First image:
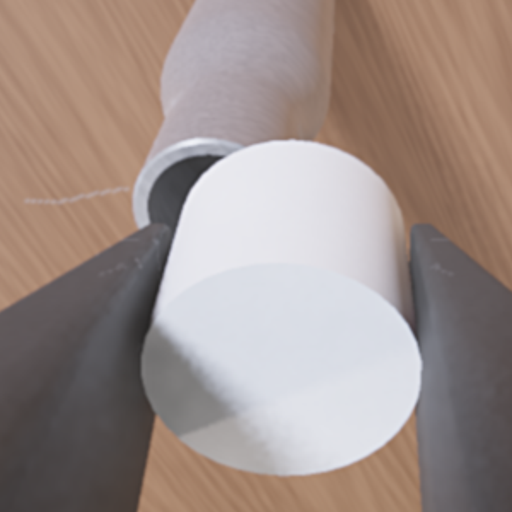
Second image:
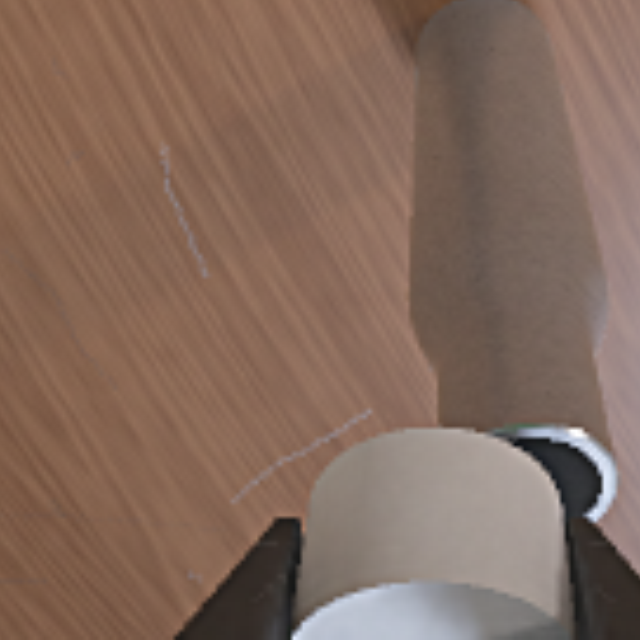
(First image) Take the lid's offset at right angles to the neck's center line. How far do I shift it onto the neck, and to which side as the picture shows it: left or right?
8.2 mm to the left
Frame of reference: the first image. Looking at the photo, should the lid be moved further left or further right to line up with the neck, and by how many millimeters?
Further left, 8.2 mm
